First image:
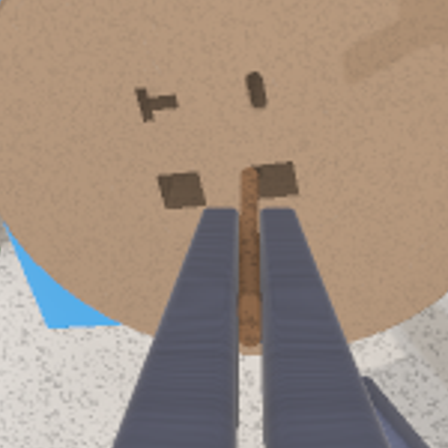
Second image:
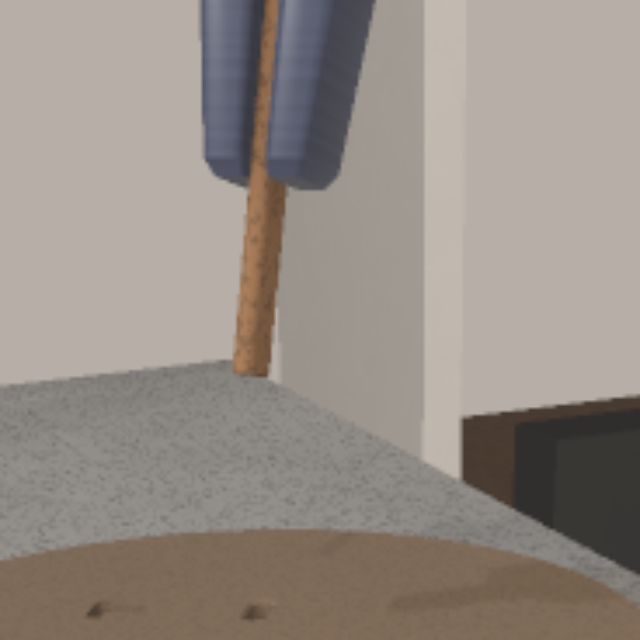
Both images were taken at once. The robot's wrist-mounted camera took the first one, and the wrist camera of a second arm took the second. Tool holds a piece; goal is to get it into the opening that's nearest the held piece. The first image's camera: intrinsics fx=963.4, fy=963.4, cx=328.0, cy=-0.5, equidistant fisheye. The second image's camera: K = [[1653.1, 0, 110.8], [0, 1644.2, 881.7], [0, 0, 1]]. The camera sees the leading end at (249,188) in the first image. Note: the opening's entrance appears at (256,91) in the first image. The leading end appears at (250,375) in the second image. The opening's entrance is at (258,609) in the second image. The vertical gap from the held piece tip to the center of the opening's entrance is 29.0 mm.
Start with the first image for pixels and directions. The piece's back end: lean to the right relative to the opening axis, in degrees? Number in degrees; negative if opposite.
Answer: 2

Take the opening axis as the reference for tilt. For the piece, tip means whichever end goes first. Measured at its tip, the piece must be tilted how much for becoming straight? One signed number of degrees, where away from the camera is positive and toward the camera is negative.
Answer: -13°

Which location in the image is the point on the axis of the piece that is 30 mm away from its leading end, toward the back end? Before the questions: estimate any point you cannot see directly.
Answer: (249,282)

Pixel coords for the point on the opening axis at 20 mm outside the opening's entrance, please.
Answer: (249,153)

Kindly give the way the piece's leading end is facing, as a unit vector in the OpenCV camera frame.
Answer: [-0.08, -0.21, 0.97]

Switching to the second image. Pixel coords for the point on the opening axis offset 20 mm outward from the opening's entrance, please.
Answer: (251,451)

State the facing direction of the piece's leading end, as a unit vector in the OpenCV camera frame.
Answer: [-0.07, 0.96, 0.28]

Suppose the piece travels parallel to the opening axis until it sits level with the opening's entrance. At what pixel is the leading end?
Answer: (260,611)

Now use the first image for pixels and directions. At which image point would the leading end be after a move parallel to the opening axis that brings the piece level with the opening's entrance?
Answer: (259,93)

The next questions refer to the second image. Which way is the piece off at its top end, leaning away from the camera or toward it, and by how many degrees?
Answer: Away from the camera, 11°

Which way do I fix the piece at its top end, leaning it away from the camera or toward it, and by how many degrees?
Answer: Toward the camera, 11°
